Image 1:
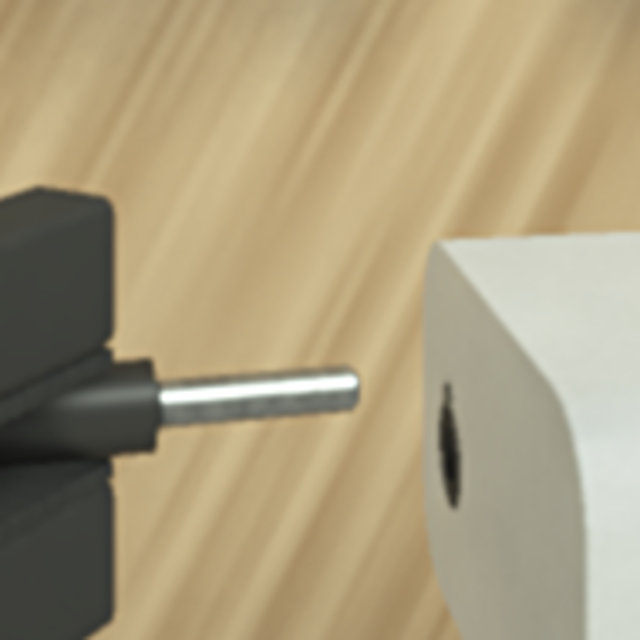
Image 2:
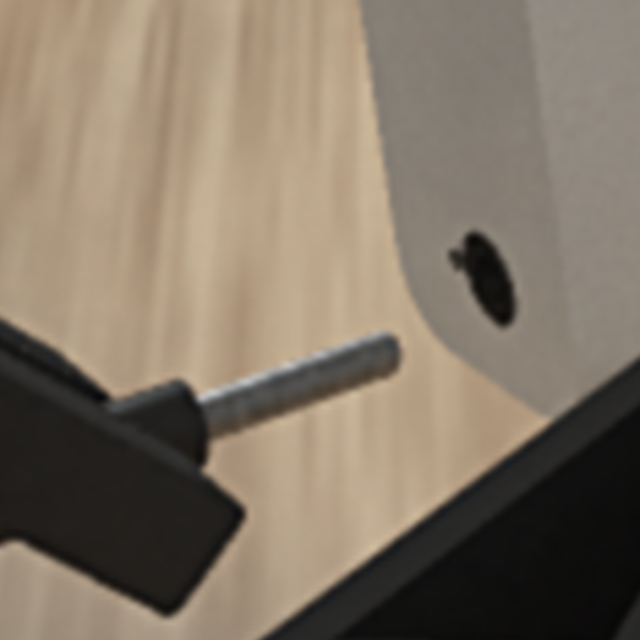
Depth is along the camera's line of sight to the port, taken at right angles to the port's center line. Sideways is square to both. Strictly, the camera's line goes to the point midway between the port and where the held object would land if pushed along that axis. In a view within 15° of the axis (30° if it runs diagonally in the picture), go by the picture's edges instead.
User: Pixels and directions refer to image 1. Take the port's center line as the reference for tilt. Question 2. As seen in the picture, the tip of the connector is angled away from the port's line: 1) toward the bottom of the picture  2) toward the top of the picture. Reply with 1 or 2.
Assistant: 2
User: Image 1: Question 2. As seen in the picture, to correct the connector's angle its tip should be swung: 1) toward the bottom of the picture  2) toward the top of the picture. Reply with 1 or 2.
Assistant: 1
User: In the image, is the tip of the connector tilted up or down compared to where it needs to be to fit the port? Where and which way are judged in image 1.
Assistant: up
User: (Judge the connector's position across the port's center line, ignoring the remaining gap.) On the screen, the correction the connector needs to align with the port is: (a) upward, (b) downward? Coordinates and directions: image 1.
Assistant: (b) downward
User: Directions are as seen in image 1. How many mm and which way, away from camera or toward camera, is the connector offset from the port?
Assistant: 3 mm away from the camera.
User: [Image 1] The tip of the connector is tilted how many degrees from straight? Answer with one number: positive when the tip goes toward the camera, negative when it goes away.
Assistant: -6°
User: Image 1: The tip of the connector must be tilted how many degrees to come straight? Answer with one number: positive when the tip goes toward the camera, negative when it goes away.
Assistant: +6°
